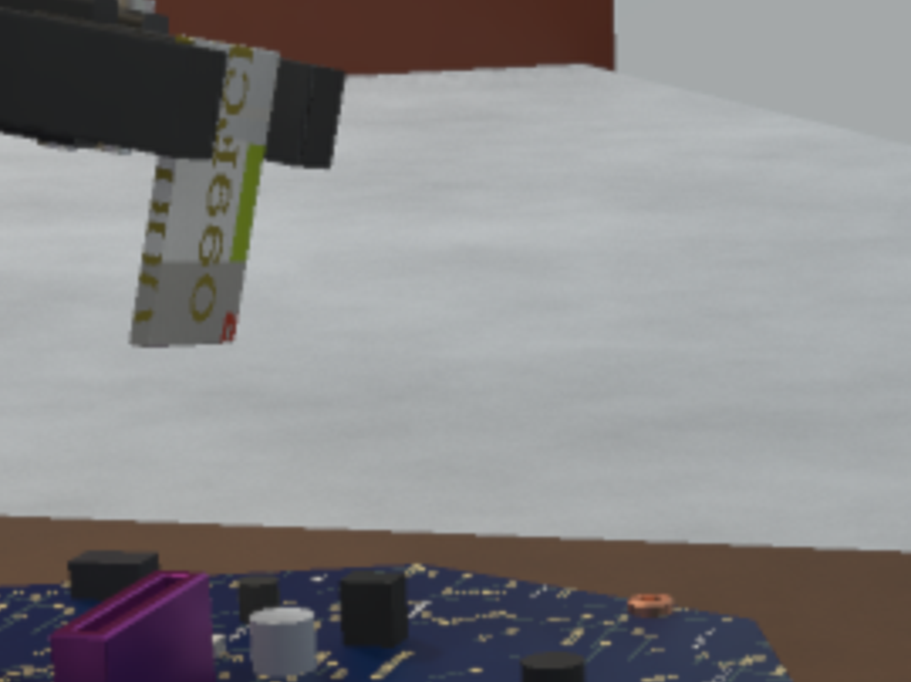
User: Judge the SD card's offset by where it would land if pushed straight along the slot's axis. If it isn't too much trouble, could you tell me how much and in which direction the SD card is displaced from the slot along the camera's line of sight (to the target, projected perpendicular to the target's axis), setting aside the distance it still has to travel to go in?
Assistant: 3.2 mm toward the camera
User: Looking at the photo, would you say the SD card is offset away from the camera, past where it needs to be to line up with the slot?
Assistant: No
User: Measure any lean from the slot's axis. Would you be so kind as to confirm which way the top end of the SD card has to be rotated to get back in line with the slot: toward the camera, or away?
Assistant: Toward
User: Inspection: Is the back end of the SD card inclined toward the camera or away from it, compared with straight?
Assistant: The back end is inclined 4° away from the camera.
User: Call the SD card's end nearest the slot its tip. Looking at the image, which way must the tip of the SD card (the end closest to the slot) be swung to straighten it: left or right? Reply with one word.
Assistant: right
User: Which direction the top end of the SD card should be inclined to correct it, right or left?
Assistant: It should be inclined to the left.
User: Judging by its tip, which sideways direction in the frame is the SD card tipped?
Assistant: Left
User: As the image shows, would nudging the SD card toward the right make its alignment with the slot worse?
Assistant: Yes
